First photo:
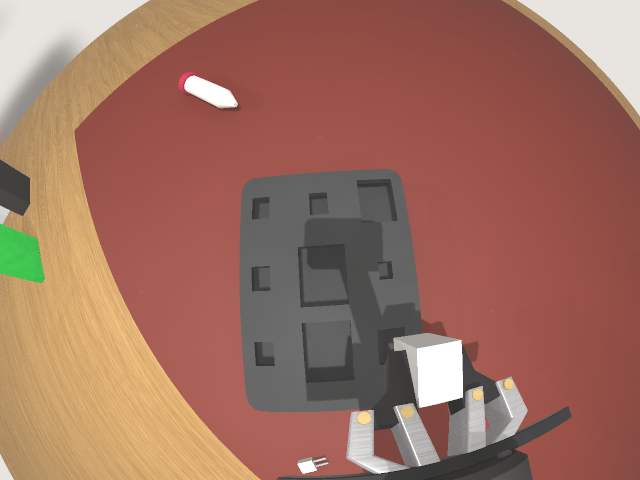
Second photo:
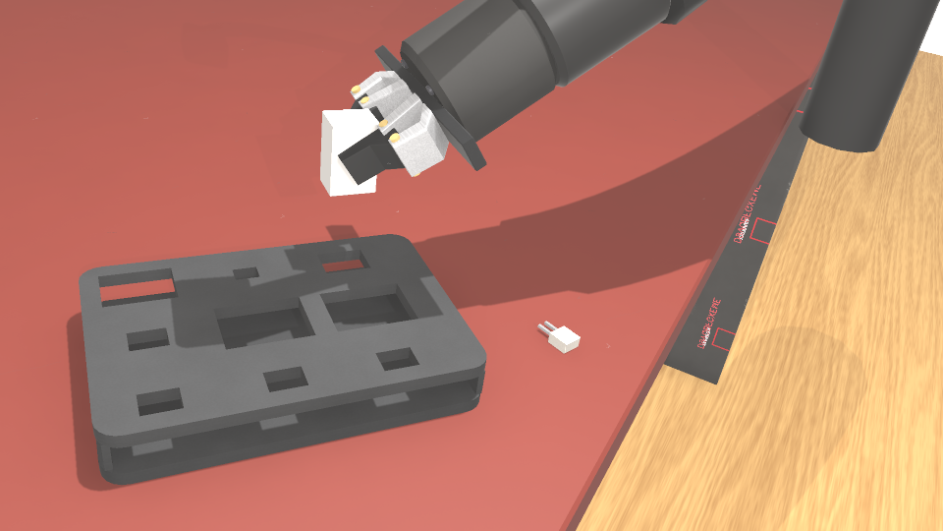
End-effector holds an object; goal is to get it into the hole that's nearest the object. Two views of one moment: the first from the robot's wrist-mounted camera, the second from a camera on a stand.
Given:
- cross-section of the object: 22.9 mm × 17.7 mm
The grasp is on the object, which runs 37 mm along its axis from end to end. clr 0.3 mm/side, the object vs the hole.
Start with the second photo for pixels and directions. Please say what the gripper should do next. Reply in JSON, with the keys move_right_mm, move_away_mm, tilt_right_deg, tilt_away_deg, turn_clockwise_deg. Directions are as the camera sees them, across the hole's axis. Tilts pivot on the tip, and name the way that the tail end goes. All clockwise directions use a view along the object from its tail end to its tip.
{"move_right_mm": 0.0, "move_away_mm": 0.1, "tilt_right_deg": 0, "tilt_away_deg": 0, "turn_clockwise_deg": 0}

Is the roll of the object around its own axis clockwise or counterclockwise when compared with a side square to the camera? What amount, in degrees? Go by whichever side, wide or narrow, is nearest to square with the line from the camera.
18 degrees counterclockwise
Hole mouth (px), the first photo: (392, 346)
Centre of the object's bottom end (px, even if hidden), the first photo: (412, 357)
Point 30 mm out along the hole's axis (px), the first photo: (404, 353)
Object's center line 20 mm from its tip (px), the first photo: (426, 365)
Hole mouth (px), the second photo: (343, 261)
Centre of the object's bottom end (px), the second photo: (347, 186)
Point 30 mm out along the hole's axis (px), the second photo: (346, 210)
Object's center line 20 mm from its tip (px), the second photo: (349, 149)
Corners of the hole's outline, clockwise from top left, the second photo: (317, 254), (360, 249), (370, 267), (326, 273)
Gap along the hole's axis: 43.8 mm
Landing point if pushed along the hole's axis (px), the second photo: (343, 261)
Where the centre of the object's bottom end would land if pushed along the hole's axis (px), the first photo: (392, 346)

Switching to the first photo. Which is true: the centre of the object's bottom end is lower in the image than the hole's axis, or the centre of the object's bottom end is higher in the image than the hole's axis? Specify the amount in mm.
0.1 mm higher

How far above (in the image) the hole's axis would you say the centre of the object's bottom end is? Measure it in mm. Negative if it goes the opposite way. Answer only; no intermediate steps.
+0.1
